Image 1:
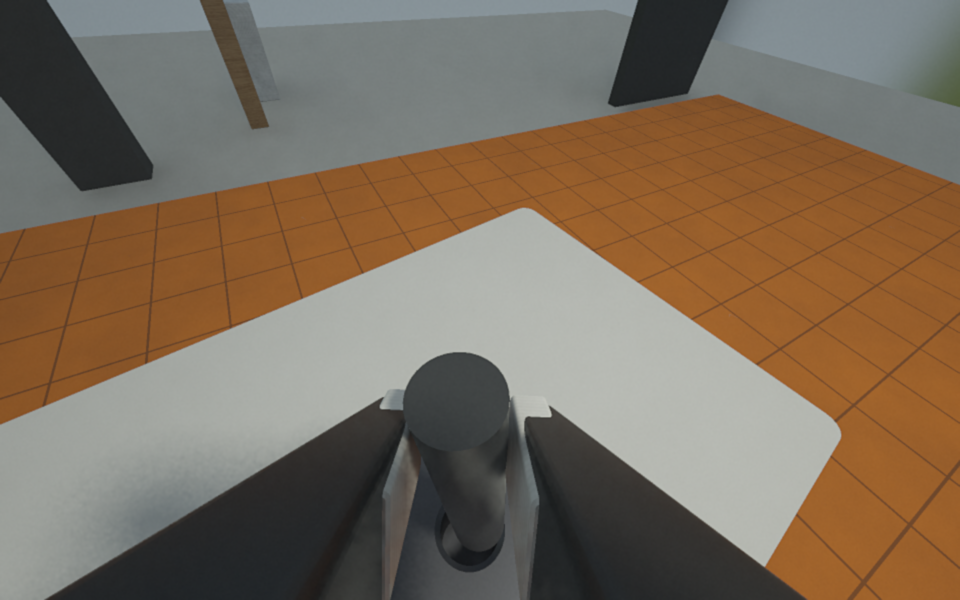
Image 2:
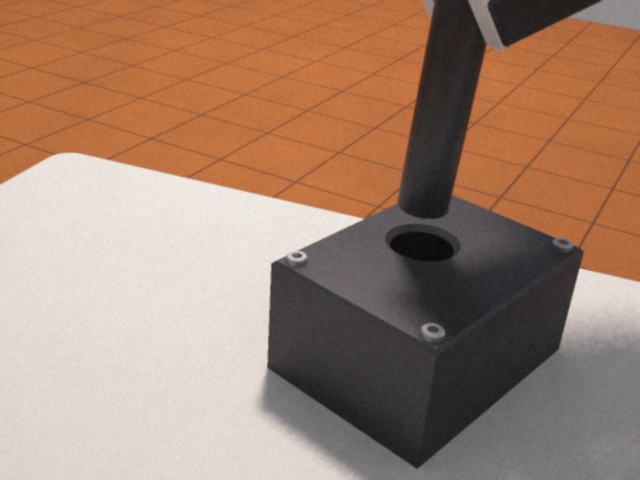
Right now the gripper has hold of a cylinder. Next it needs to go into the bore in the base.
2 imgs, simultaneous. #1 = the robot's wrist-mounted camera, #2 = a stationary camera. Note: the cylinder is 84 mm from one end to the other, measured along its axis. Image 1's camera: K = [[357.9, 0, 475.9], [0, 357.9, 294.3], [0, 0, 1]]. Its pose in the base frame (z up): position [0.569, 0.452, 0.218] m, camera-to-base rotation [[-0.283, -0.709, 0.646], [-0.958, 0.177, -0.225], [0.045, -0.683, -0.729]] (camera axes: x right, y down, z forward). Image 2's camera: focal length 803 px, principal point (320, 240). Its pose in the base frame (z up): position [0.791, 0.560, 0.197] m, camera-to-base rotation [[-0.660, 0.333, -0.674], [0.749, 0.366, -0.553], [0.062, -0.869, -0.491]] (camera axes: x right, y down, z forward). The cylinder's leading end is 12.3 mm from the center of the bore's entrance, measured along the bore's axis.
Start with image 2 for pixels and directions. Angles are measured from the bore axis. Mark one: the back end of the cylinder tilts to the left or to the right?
right
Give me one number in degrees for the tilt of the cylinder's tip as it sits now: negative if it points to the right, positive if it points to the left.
+3°
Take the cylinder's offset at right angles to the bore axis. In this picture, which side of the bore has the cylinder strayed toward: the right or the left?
It has strayed toward the left.
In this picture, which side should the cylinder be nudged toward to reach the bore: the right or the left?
It should be nudged toward the right.
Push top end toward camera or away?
away
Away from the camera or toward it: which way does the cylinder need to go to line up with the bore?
toward
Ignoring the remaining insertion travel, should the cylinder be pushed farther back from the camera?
No.
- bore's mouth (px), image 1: (469, 528)
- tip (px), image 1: (478, 520)
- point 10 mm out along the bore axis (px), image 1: (470, 521)
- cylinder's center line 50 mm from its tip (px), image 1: (469, 468)
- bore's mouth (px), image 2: (422, 241)
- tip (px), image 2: (422, 205)
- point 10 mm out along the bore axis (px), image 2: (426, 214)
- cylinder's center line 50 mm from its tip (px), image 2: (453, 56)
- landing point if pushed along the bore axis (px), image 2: (418, 238)
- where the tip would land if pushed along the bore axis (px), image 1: (476, 528)
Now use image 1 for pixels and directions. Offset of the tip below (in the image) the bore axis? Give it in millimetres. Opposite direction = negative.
0.0
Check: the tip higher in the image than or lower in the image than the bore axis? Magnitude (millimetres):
0.0 mm
